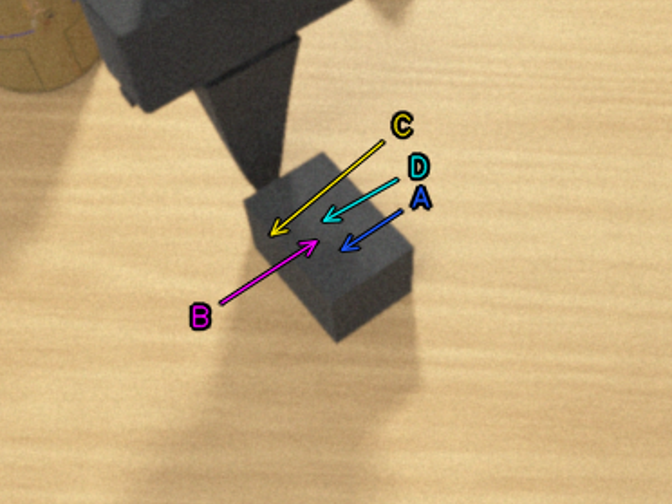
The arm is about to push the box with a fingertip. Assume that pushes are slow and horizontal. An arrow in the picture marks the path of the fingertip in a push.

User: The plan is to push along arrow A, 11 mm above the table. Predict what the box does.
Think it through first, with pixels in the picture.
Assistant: The push goes from (400, 211) to (342, 249).
In the picture, it goes mostly left.
The center of mass is at (329, 247). Projected to the push's height, it's at (331, 258).
The push's line passes through the center of mass.
Pushing left, through the center of mass, slides it with almost no turn.
Answer: It slides along with almost no turn.
